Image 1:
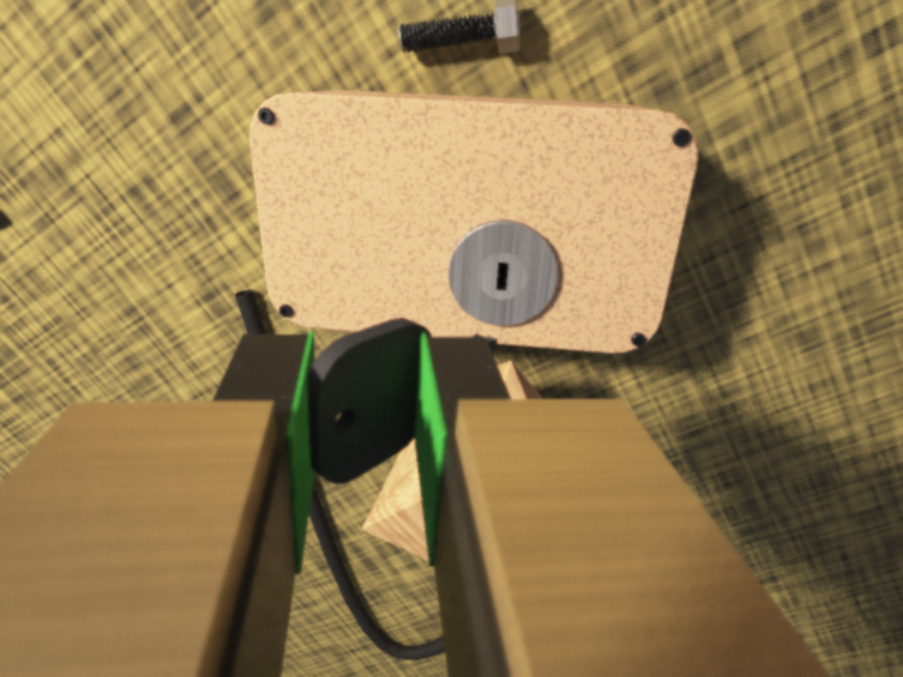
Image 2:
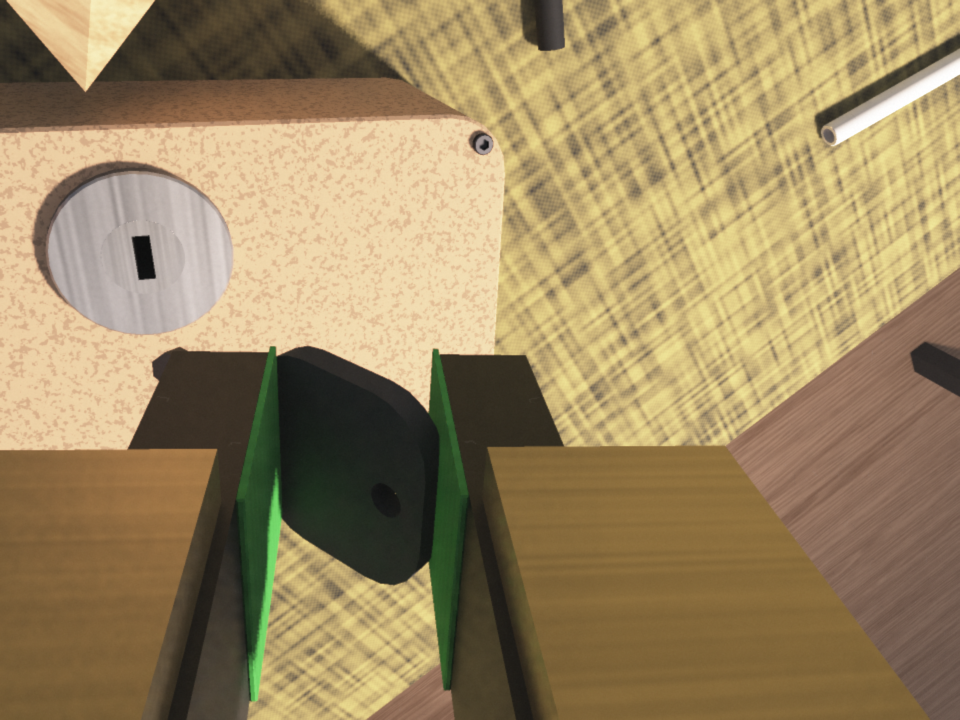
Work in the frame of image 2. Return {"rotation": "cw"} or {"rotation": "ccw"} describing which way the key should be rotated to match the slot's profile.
{"rotation": "ccw"}
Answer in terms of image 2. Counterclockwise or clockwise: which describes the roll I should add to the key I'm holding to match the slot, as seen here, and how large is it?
Counterclockwise, 2.4°.
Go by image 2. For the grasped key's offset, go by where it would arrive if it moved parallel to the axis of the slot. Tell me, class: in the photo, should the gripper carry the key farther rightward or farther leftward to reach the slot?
It should carry it farther leftward.
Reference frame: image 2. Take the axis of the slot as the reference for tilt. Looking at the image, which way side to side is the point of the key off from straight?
Left
